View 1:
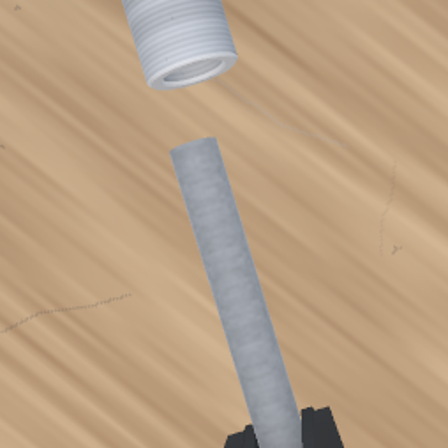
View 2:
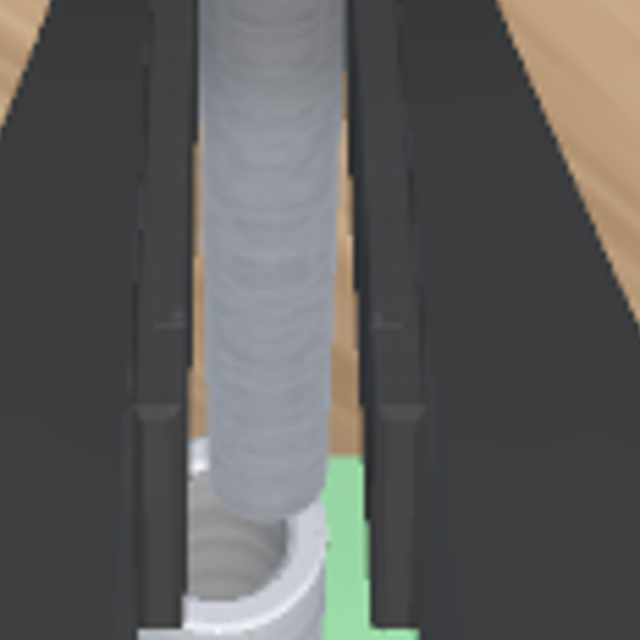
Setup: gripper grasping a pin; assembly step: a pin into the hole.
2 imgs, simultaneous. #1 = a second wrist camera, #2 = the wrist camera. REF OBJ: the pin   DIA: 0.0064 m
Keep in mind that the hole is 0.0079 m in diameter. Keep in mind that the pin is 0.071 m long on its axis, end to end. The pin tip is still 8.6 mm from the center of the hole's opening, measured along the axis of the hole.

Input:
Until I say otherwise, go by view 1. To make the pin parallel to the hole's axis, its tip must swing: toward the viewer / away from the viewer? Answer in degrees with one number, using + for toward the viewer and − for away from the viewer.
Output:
0
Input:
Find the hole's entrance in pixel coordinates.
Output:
(193, 73)
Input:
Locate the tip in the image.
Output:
(192, 145)
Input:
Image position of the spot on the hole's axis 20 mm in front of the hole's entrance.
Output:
(239, 226)
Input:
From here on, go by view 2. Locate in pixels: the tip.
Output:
(267, 468)
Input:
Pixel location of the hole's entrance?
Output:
(217, 528)
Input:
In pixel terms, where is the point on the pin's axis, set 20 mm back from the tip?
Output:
(269, 272)
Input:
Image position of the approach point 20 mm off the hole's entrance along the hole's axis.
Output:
(215, 347)
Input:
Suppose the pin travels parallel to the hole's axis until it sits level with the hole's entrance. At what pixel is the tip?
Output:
(266, 541)
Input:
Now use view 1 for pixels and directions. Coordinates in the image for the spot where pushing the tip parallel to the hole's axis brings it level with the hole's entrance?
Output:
(172, 79)
